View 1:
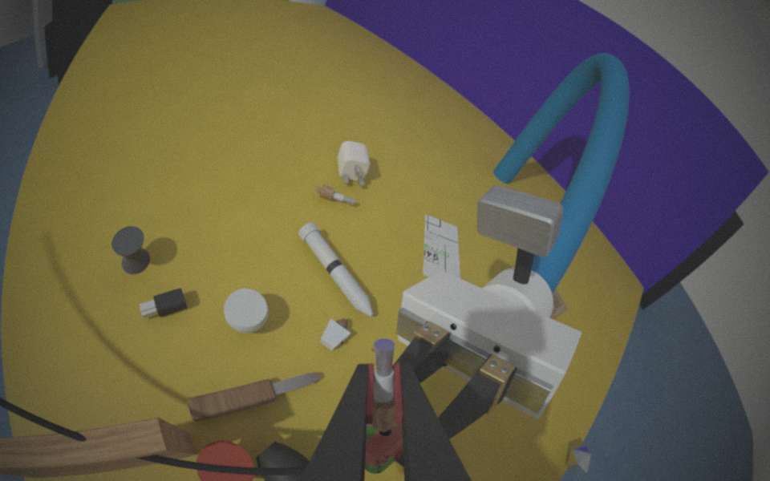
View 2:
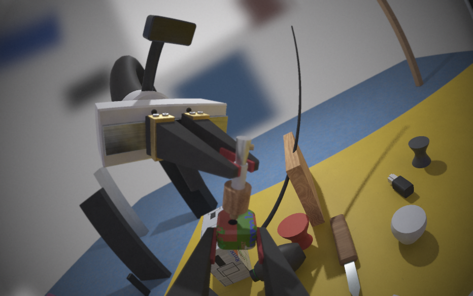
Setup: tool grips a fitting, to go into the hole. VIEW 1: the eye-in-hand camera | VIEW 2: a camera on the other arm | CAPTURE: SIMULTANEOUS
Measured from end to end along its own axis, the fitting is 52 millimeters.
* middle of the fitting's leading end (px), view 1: (383, 427)
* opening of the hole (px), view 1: (385, 430)
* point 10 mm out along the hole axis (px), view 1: (386, 420)
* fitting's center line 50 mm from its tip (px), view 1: (384, 348)
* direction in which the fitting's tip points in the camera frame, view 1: [0.00, 0.95, 0.33]
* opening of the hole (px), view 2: (232, 222)
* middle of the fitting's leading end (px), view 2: (233, 217)
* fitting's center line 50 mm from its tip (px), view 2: (243, 141)
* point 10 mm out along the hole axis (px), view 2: (232, 209)
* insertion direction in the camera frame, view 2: [0.00, 0.95, 0.30]
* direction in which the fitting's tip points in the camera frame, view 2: [-0.10, 0.94, 0.33]
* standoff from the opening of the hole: 3.5 mm
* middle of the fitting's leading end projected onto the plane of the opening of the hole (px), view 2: (234, 221)
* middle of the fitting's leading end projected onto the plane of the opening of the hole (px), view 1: (382, 431)
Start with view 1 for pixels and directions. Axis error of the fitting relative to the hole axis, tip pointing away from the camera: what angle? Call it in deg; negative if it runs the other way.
-5.0
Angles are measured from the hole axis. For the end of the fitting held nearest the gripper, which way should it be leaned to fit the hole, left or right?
right
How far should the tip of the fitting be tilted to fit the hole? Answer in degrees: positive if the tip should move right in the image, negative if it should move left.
-3.6°
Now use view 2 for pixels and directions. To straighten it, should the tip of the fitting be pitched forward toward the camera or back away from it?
The tip should be pitched forward toward the camera.
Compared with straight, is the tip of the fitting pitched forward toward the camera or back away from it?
The tip is pitched back away from the camera.
